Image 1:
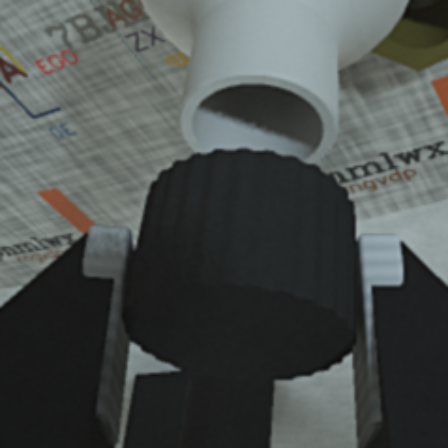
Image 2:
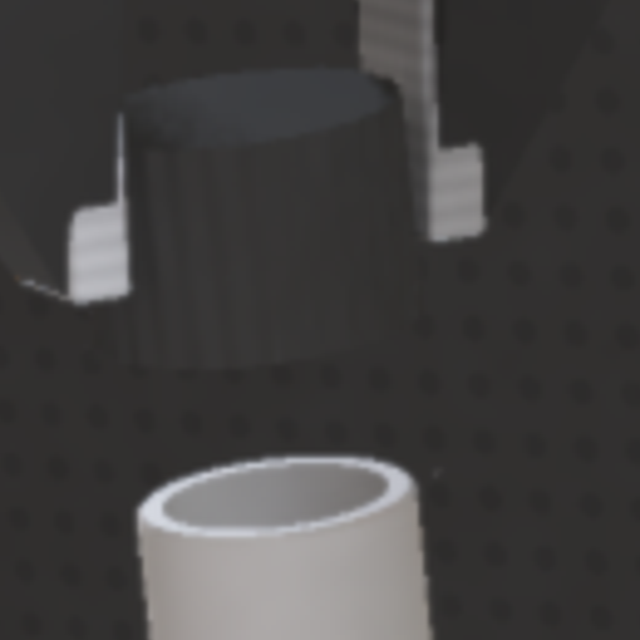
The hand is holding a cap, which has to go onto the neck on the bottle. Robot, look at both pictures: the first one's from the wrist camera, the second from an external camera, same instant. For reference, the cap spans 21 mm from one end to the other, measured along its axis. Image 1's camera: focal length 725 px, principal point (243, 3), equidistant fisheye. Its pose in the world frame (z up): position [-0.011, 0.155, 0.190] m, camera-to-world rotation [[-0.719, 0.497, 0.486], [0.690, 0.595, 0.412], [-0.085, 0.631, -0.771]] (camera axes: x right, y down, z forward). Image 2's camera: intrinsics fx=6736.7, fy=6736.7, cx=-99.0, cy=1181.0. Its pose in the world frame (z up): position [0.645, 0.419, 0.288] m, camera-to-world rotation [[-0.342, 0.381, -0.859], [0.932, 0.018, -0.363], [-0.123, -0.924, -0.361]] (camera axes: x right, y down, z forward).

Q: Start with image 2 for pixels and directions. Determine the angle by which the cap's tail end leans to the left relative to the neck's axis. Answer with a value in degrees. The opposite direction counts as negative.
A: 0
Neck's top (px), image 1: (257, 129)
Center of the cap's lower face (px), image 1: (250, 214)
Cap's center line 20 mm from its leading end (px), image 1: (237, 334)
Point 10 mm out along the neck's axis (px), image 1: (252, 178)
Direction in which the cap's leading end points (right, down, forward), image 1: [0.09, -0.63, 0.77]
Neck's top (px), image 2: (275, 496)
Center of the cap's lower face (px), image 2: (258, 324)
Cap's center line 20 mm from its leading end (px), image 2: (235, 116)
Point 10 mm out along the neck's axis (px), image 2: (264, 394)
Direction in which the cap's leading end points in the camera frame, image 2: [0.13, 0.92, 0.36]
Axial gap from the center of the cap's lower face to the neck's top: 17 mm
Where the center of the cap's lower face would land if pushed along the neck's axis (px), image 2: (277, 495)
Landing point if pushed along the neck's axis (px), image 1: (258, 130)
